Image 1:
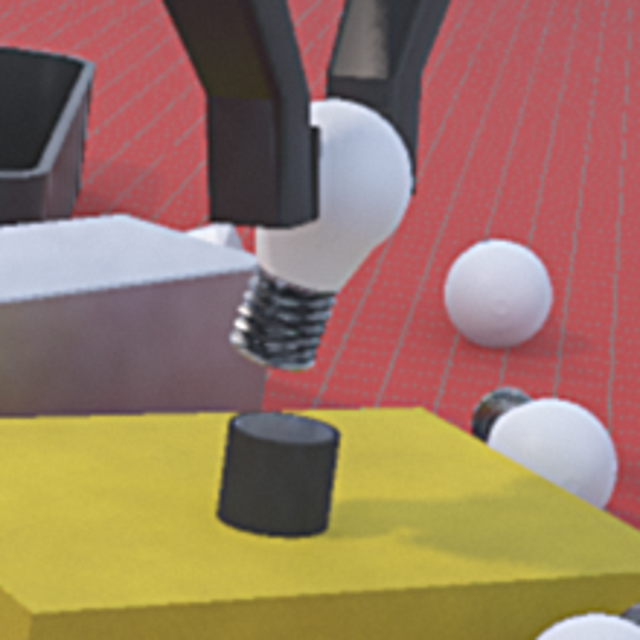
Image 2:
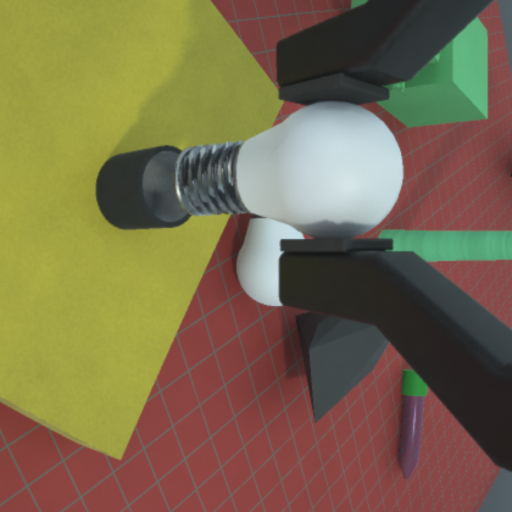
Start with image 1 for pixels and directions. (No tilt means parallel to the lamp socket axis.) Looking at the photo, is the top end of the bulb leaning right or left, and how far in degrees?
Right, 11°

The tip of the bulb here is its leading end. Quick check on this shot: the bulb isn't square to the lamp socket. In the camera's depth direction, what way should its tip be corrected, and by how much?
Toward the camera, 5°

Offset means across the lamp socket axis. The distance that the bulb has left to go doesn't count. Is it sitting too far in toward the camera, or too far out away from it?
Too far out away from it

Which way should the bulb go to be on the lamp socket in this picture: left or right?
right

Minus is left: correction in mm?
3.7 mm
